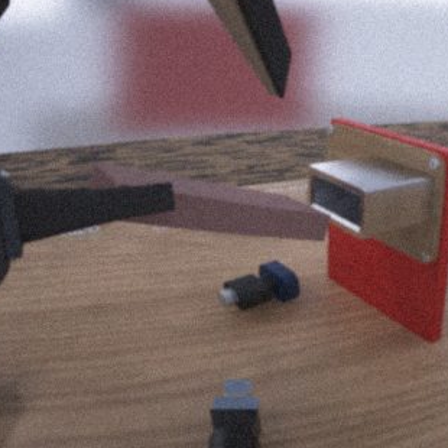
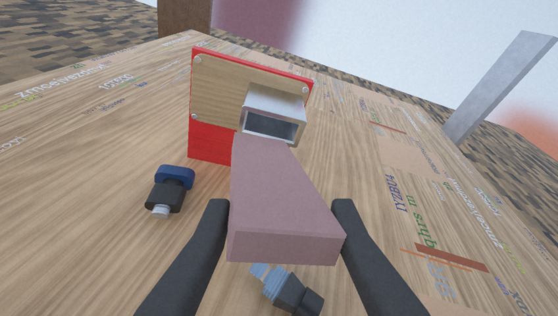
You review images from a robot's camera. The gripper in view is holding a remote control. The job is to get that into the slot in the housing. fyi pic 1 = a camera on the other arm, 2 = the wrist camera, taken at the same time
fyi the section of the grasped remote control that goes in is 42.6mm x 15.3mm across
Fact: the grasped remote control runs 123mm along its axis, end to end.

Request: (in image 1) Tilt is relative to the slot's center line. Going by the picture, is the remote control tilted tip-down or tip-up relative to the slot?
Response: tip-down
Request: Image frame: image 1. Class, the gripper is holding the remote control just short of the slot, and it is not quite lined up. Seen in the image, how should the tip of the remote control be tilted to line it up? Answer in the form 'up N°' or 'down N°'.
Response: up 15°
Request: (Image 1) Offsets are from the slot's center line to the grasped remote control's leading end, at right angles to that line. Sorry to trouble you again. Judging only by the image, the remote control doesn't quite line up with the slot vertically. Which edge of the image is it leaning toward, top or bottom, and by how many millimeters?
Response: Bottom, 6.0 mm
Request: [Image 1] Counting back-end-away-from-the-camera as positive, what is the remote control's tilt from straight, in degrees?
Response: -13 degrees
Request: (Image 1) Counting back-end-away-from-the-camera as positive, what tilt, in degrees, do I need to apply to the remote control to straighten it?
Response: 13 degrees
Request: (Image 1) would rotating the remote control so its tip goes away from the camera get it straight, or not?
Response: no
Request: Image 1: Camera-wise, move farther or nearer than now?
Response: Nearer
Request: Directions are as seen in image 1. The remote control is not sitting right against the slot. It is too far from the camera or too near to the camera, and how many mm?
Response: Too far from the camera, by 11.7 mm.
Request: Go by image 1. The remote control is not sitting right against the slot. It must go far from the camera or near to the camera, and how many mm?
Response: Near to the camera, by 11.7 mm.
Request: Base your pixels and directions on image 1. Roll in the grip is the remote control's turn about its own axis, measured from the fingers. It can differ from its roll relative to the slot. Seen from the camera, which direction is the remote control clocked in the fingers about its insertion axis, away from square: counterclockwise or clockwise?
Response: clockwise
